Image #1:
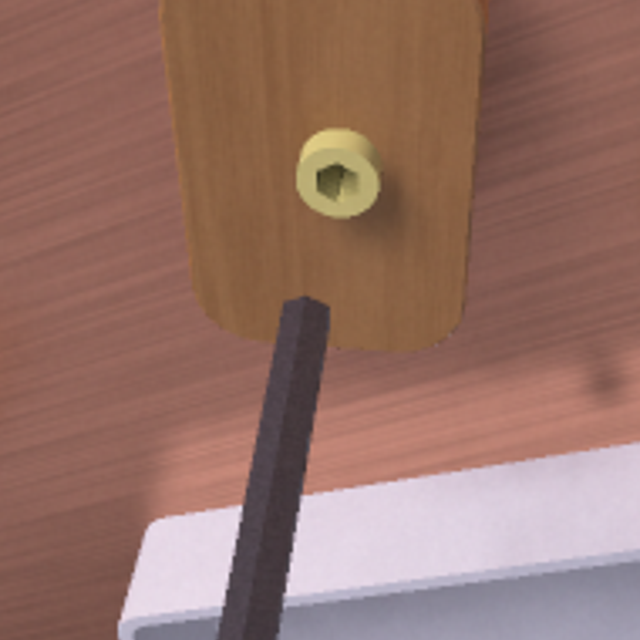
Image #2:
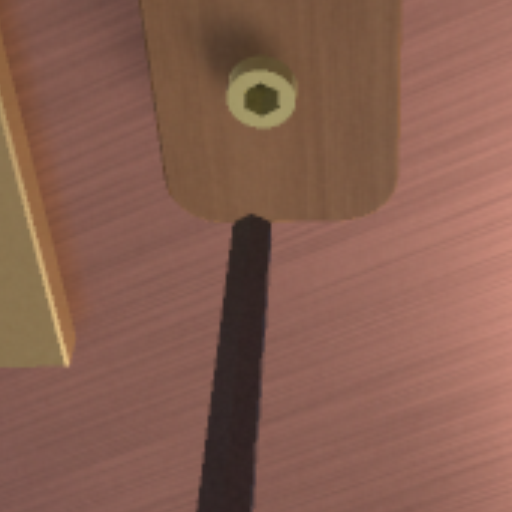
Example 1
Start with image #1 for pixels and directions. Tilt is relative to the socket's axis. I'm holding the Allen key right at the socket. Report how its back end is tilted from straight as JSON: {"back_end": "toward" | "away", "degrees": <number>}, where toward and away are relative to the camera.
{"back_end": "away", "degrees": 9}
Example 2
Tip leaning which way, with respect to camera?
Toward the camera.
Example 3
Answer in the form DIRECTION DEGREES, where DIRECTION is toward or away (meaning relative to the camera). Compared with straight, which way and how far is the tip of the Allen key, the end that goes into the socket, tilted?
toward 9
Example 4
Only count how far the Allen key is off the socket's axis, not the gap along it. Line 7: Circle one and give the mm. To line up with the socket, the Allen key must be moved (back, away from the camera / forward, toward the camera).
Back, away from the camera, 2.4 mm
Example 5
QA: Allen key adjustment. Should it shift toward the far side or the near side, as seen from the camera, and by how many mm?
Far side, 2.4 mm
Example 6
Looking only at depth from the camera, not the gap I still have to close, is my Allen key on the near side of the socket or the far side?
It's on the near side.
